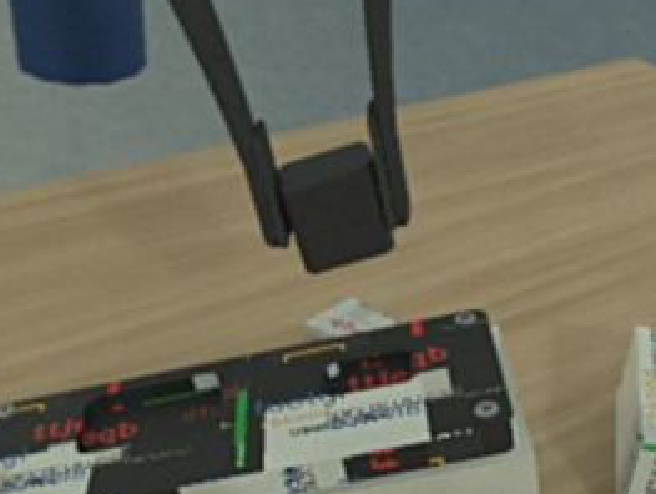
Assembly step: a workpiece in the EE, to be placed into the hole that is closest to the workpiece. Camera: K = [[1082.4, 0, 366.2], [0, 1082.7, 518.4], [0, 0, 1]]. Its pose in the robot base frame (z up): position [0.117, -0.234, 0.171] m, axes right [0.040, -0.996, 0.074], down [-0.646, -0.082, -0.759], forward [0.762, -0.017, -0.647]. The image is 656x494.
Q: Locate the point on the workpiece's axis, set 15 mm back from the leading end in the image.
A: [330, 187]
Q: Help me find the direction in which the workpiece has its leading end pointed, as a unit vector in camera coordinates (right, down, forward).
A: [0.25, 0.73, 0.64]
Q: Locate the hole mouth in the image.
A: [368, 369]
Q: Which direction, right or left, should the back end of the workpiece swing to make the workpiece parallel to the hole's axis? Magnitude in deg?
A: 3 degrees right
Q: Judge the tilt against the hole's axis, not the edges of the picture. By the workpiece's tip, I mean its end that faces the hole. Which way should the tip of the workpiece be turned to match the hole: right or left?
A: Left
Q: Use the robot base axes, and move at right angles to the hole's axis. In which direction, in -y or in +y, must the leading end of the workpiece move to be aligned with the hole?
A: +y
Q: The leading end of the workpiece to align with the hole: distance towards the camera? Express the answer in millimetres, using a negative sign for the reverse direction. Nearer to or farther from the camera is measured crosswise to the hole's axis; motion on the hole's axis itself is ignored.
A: 1
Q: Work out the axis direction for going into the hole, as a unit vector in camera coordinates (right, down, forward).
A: [0.20, 0.74, 0.65]
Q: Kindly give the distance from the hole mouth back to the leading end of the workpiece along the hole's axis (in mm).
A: 30
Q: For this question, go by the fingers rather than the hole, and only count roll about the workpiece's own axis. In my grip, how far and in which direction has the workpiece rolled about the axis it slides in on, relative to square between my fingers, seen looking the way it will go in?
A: 9° counterclockwise
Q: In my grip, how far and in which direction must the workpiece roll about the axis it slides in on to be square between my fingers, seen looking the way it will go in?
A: 9° clockwise
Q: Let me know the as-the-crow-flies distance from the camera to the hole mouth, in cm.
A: 25.5 cm
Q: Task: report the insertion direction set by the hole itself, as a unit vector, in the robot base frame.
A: [0.02, -0.27, -0.96]
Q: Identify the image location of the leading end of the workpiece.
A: [348, 251]
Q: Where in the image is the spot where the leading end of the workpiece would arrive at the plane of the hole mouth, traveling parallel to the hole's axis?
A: [375, 365]
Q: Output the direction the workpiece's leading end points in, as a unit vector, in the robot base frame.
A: [0.03, -0.32, -0.95]
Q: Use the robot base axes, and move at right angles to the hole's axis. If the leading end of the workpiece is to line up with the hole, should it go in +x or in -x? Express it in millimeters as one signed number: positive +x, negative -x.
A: -1
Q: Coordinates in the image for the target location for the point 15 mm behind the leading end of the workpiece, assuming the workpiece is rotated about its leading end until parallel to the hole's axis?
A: [334, 186]
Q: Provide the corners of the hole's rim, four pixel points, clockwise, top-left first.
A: [324, 361], [409, 344], [414, 378], [325, 395]
